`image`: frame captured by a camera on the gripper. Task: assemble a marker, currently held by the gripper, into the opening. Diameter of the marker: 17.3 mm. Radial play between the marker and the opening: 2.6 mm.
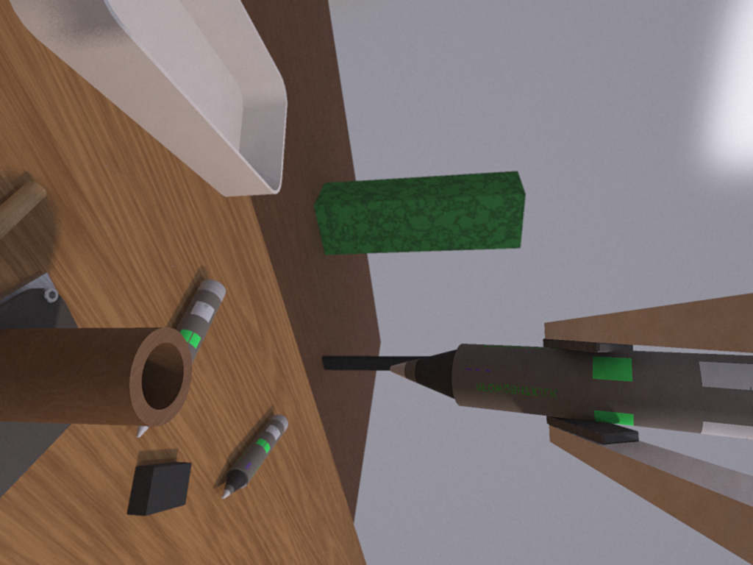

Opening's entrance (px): (164, 375)
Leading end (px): (391, 368)
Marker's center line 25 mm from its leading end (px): (470, 375)
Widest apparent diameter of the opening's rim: 68 px
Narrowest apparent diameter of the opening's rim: 41 px
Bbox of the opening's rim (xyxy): [141, 342, 183, 409]
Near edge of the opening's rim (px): (141, 375)
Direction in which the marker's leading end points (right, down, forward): [-0.87, 0.03, 0.49]
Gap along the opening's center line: 79 mm
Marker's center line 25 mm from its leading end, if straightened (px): (474, 369)
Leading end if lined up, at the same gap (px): (392, 378)
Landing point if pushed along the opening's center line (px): (159, 366)
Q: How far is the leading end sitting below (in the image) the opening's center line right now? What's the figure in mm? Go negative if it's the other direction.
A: -3
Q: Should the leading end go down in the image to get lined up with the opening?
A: Yes
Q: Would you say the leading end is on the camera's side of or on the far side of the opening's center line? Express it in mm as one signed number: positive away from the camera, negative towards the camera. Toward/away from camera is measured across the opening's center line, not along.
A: -3
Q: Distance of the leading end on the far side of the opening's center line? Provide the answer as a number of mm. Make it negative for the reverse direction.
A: -3
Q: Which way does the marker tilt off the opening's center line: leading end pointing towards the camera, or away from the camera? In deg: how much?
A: 20° away
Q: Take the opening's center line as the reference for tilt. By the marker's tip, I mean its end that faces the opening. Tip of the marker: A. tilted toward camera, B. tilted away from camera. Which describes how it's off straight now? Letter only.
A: B
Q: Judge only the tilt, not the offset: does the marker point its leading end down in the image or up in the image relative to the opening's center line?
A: Up
